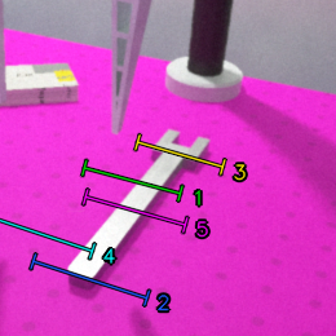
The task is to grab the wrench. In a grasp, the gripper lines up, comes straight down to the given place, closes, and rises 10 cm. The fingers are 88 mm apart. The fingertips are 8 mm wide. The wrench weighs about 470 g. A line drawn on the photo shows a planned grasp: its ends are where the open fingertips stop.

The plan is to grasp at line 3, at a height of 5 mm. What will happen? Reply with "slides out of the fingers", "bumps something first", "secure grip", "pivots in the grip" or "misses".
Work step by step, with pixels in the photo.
Open fingertips: (137, 142) and (222, 166)
Way in: clear.
The fingers overlap it by 6 mm from their tips.
Width at the pads: 42 mm
Once gripped, the pads press on it head-on.
Weight: about 470 g
Center of mass: (147, 192), 76 mm horizontally from the middle of where it's gripped
That's more twist than the pads can resist.
Answer: pivots in the grip
